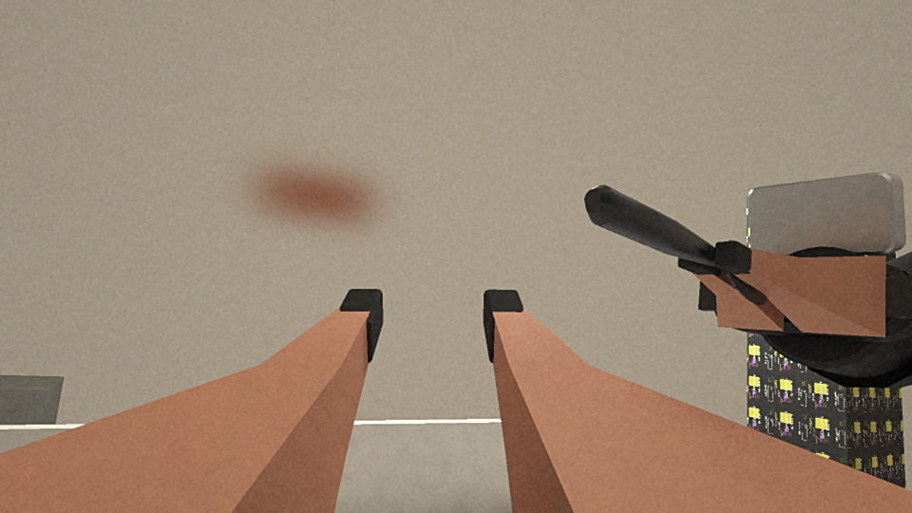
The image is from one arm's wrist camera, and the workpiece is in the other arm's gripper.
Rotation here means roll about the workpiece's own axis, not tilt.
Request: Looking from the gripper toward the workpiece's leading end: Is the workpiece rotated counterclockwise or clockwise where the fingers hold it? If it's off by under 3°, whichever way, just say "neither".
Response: clockwise
